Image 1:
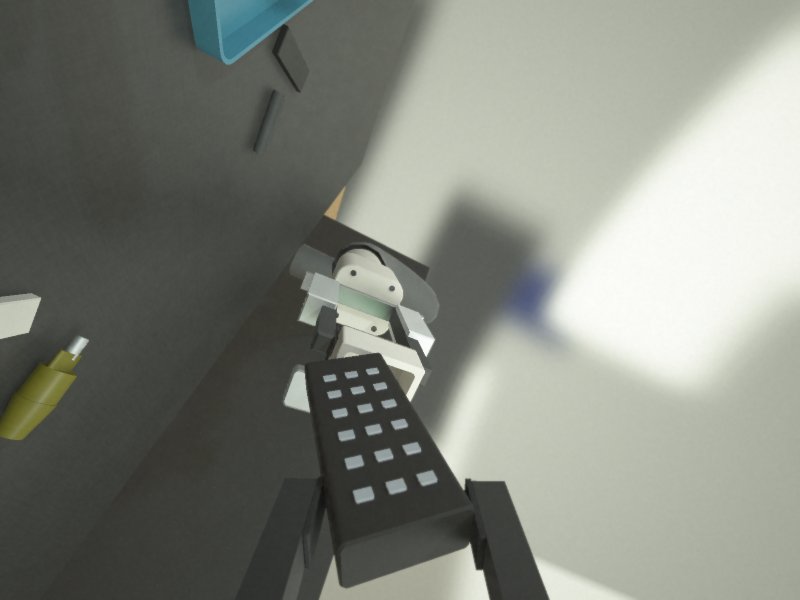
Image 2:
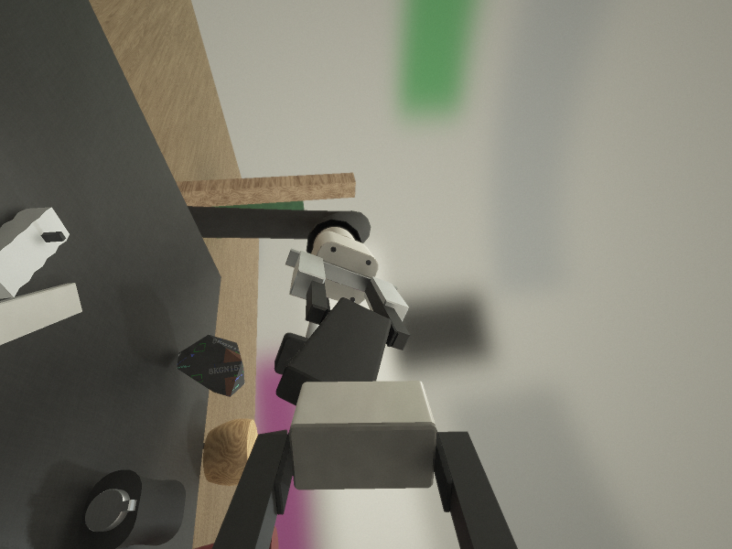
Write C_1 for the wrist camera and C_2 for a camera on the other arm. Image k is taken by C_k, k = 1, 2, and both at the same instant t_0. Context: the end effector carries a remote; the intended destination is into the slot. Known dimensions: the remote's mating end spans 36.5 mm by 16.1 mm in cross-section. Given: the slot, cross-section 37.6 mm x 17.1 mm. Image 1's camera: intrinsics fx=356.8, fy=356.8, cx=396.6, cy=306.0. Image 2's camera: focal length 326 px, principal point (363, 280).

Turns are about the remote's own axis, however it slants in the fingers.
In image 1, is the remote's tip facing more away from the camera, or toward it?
away
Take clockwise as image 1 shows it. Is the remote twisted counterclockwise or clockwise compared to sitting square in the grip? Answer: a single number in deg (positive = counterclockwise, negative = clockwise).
-0.1
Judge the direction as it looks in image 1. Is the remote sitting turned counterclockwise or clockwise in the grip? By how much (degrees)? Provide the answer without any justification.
clockwise, 0.1 deg
